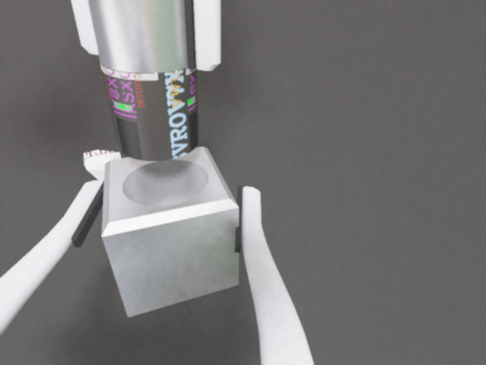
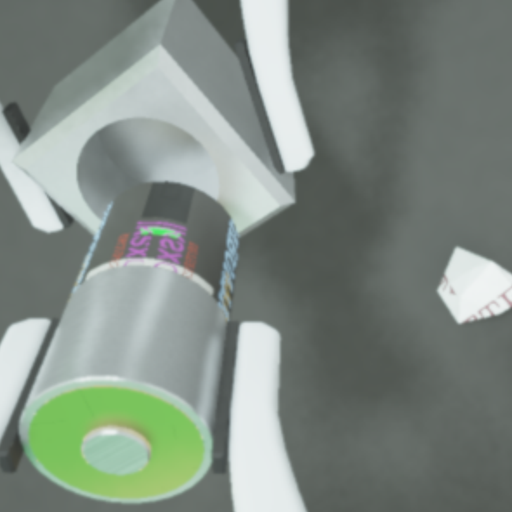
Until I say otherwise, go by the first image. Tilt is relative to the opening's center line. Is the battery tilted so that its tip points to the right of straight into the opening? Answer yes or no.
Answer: no

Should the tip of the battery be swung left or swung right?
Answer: It should be swung right.

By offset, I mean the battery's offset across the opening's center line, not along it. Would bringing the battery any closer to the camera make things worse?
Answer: No
